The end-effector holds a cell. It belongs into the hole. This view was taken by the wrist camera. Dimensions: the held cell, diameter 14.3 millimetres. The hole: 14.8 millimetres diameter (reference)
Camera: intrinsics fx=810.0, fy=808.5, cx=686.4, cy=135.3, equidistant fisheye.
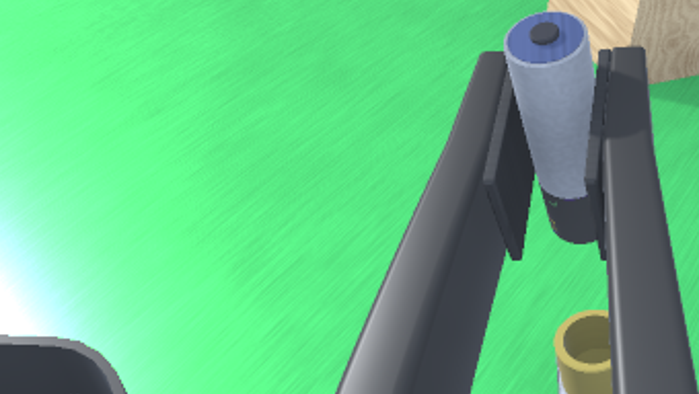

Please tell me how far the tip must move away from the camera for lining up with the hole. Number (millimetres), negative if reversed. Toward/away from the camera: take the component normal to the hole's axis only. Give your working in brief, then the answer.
Tip at [583, 217], hole at [593, 339]
Gap along the axis ≈ 37.4 mm
Pushed straight in, it lands at [597, 327]
Its miss has a component of 11.4 px away from the camera
Scale that way ≈ 3.24 px/mm
Offset = 11.4 / 3.24 = 3.5 mm
=> -3.5

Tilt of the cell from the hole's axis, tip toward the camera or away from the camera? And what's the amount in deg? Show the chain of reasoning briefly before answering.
If it were straight, the cell would be seen about 46° from end-on
It's seen about 37° from end-on
Its rear end leans 46 - 37 = 9° toward the camera, so its tip points away from the camera
=> 9 degrees away

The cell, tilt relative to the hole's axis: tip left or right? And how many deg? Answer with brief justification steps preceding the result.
Tip at [583, 217]
50 mm back along its center line: [545, 36]
If it were straight, that would be at [560, 8]
The difference has a component of 17.6 px left
At about 5.91 px/mm, that's 17.6 / 5.91 = 3.0 mm
Its rear end leans asin(3.0 / 50) = 3° that way, so its tip points right
=> 3 degrees right

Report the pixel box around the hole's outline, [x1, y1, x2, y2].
[563, 315, 624, 363]

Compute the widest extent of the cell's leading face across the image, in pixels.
68

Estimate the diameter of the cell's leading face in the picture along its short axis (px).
54

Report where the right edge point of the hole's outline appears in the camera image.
[624, 335]

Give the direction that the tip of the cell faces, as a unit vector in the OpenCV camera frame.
[0.03, 0.67, 0.74]

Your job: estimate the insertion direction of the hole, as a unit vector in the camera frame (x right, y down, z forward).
[0.00, 0.78, 0.62]

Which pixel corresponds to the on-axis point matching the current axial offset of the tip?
[578, 229]
